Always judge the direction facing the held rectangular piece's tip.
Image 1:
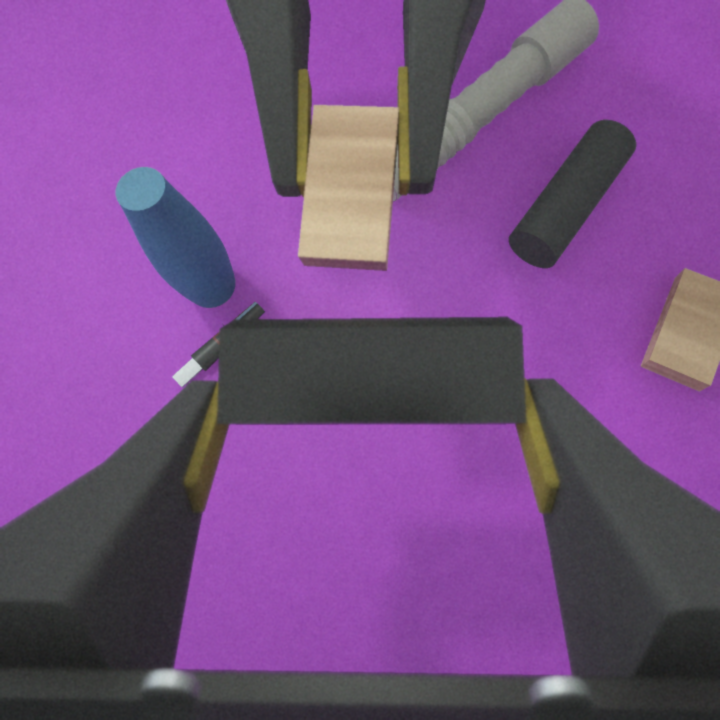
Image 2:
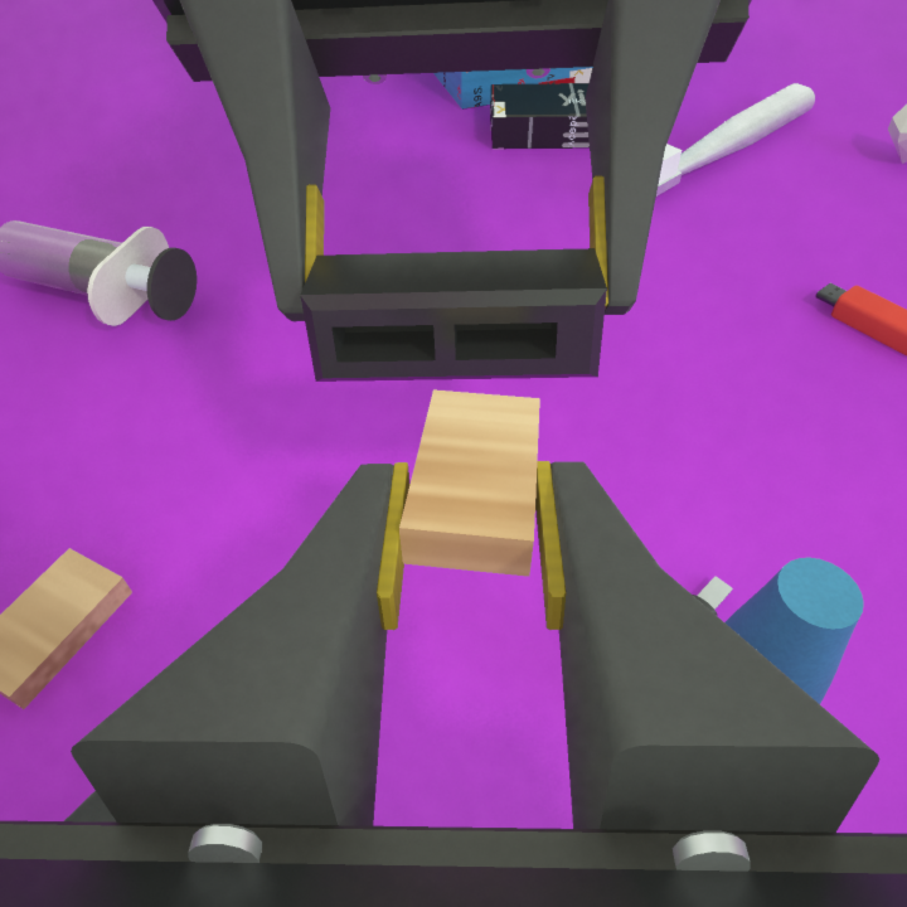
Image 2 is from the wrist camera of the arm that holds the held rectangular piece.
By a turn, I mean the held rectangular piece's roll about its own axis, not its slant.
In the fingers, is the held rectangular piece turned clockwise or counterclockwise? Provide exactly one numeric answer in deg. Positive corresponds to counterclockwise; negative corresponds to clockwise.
+3
